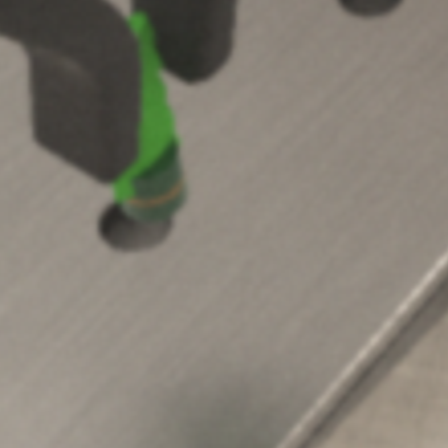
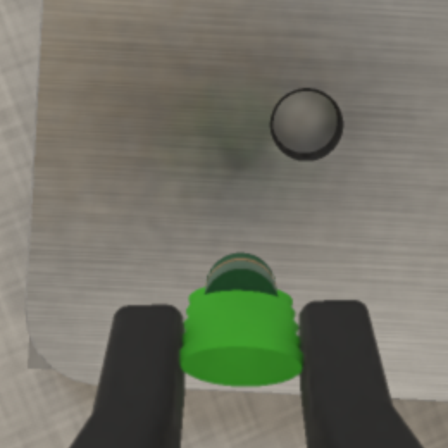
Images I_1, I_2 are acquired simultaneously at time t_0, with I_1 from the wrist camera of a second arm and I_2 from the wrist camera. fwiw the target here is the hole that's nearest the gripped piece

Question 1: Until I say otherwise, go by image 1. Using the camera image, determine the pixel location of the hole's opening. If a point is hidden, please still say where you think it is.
(135, 222)
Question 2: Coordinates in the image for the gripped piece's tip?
(155, 197)
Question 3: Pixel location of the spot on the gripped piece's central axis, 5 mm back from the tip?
(148, 172)
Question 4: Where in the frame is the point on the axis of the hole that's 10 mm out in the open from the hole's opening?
(125, 180)
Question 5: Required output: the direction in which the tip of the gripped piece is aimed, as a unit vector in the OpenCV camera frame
[0.06, 0.66, 0.75]
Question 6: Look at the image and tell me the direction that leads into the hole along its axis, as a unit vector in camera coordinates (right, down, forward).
[0.01, 0.63, 0.77]
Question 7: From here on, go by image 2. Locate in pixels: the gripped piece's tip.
(240, 288)
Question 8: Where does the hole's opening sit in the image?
(306, 124)
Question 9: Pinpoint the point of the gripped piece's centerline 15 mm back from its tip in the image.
(241, 324)
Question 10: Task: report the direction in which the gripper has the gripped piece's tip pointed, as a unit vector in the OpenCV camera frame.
[-0.02, 0.04, 1.00]
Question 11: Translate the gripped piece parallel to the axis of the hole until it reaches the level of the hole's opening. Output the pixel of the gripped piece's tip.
(239, 230)
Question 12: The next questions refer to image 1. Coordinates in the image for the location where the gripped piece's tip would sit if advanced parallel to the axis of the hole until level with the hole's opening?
(182, 316)
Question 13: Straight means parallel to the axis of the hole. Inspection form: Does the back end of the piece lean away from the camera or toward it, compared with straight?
The back end leans 2° away from the camera.
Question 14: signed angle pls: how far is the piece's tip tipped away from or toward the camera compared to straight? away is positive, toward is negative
-2°
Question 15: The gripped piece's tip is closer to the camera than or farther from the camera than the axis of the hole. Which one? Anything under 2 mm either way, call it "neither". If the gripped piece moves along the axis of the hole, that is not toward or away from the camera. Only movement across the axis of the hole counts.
closer
